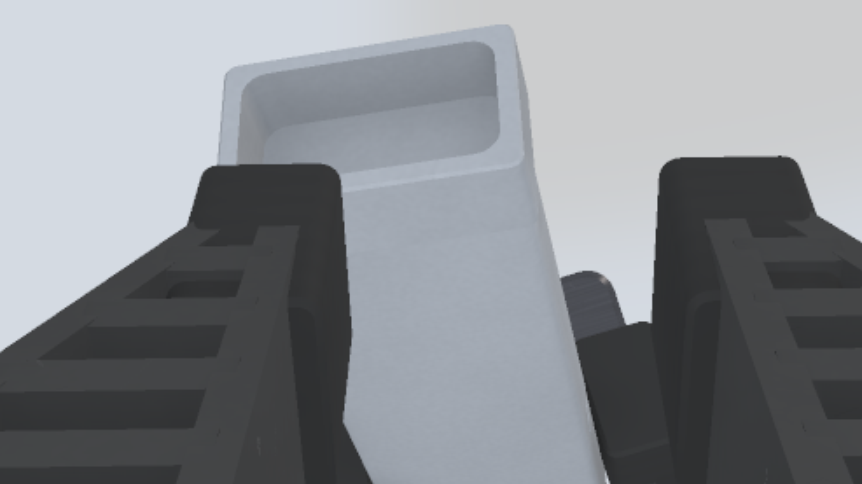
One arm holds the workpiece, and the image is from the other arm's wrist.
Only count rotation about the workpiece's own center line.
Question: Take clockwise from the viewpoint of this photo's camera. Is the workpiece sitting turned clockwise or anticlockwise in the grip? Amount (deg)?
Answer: clockwise, 10 degrees

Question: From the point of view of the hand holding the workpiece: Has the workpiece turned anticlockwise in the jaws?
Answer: yes

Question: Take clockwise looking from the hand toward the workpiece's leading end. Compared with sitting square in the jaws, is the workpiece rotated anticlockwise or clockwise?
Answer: anticlockwise

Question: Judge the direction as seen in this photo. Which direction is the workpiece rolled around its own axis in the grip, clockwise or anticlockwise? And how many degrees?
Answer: clockwise, 10 degrees
